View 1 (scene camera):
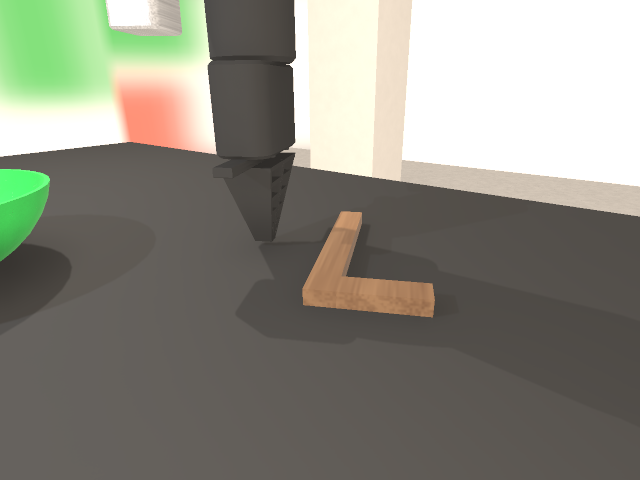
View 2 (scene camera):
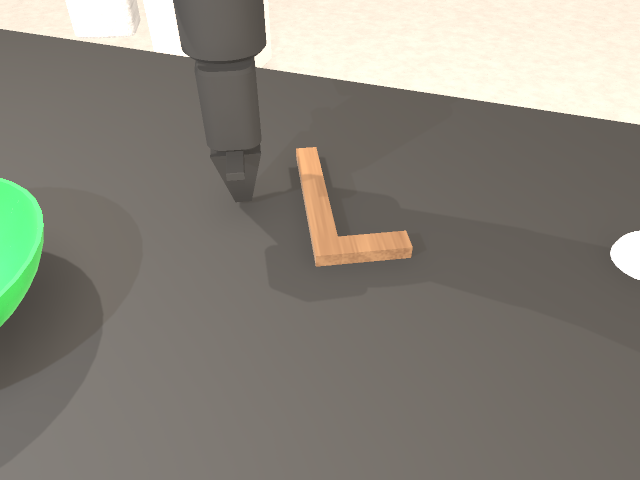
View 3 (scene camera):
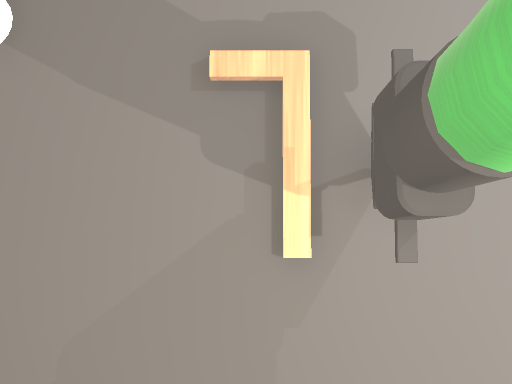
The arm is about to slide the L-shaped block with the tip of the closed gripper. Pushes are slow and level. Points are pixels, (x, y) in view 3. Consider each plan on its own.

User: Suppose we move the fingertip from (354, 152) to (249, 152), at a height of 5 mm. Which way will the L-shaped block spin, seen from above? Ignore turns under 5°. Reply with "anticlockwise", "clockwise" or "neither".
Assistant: clockwise

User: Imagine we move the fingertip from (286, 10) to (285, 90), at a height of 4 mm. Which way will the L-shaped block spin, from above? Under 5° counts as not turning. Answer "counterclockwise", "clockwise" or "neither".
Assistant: neither

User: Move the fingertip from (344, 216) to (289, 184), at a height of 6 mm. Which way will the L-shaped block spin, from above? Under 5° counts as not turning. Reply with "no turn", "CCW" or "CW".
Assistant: CW

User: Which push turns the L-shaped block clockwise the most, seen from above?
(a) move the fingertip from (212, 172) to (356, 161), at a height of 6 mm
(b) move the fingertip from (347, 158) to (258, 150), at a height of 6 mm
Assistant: (b)

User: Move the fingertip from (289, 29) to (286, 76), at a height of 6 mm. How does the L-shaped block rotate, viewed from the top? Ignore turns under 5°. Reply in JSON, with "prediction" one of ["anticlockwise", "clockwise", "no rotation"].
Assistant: {"prediction": "no rotation"}

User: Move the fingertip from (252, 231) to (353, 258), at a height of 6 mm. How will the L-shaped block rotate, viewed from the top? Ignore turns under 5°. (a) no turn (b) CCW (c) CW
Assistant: b

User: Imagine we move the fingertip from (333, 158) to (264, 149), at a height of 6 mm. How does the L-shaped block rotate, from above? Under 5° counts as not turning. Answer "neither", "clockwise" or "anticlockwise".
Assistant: clockwise

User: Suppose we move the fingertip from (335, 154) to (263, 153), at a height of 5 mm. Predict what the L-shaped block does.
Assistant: It slides, and turns clockwise by about 25° (seen from above).

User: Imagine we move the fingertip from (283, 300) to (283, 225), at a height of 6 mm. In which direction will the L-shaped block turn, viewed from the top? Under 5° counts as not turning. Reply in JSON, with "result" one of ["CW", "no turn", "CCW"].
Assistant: {"result": "no turn"}

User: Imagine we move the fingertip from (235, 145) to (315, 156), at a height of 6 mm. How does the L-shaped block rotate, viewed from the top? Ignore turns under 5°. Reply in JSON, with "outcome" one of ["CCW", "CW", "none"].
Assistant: {"outcome": "CCW"}
